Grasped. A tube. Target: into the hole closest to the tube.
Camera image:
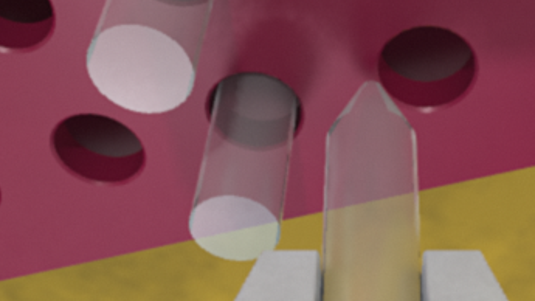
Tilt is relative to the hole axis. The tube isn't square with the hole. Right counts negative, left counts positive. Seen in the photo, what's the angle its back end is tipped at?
-2°

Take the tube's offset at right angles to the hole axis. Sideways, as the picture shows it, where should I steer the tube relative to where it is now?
Further right

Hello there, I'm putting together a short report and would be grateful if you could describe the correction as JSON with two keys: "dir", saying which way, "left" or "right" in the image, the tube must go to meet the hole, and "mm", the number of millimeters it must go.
{"dir": "right", "mm": 6.6}

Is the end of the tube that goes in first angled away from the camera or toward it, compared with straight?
toward

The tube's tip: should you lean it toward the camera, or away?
away

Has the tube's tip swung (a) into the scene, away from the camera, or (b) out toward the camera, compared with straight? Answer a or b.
b

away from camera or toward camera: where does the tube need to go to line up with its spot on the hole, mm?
toward camera, 1.1 mm

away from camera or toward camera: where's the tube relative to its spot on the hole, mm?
away from camera, 1.1 mm

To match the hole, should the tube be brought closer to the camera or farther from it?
Closer
